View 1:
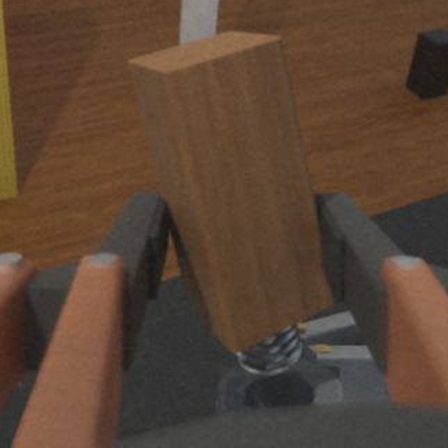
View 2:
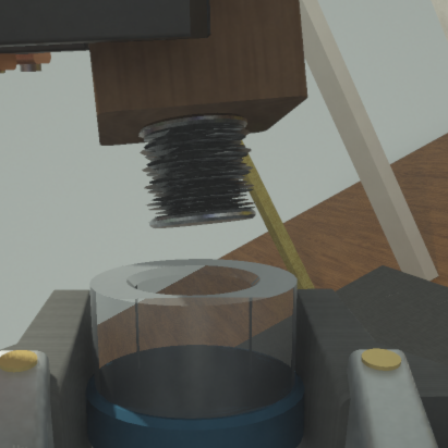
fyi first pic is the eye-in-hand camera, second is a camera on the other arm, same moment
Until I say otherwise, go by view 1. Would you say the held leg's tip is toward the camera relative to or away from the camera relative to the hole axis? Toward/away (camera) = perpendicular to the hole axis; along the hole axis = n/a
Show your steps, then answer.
View 1: tip at [270, 354], hole at [279, 389]
View 2: tip at [202, 223], hole at [193, 279]
Let g be the gap along the axis, d the offset away from view 1's camera, and s the offset to the right in view 1
s ≈ -1.4 mm
In view 1 it looks 7.5 mm out along the axis: 0.86 g + 0.51 d = 7.5
In view 2 it looks 1.5 mm across the axis (right is positive): 0.94 d - 0.34 s = 1.5
Solving: g = 8.1 mm, d = 1.1 mm
Answer: Away

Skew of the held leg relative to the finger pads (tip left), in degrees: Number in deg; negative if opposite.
-13

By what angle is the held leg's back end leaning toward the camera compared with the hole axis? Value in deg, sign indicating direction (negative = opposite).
8

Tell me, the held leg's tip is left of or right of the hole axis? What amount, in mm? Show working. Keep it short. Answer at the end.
Tip at [270, 354], hole at [279, 389]
Gap along the axis ≈ 8.0 mm
Pushed straight in, it lands at [272, 387]
Its miss has a component of 6.0 px left
Scale that way ≈ 4.23 px/mm
Offset = 6.0 / 4.23 = 1.4 mm
Answer: Left, 1.4 mm

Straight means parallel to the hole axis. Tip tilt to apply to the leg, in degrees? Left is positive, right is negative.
+8°

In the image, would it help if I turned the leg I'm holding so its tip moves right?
No
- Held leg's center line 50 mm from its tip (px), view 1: [226, 158]
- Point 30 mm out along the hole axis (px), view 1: [270, 264]
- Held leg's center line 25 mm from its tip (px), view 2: [185, 46]
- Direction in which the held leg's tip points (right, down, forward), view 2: [0.10, 0.99, 0.07]
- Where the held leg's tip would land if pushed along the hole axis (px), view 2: [203, 277]
